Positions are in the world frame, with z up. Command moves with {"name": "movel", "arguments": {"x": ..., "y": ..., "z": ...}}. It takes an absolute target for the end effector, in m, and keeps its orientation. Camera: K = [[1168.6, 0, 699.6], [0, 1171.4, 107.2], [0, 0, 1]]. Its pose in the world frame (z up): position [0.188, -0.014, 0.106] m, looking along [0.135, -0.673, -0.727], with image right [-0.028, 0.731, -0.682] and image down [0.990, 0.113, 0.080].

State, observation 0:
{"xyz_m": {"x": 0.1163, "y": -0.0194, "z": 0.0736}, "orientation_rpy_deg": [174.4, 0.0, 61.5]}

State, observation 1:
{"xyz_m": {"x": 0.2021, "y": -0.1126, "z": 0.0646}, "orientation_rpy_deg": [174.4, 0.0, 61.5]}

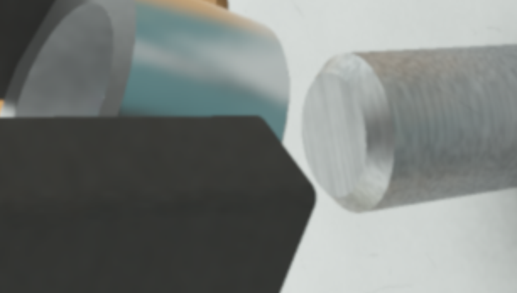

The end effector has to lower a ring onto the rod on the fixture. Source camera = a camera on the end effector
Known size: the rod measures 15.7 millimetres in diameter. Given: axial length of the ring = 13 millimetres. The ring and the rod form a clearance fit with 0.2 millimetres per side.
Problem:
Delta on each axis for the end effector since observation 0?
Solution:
{"x": 0.0858, "y": -0.0932, "z": -0.0090}
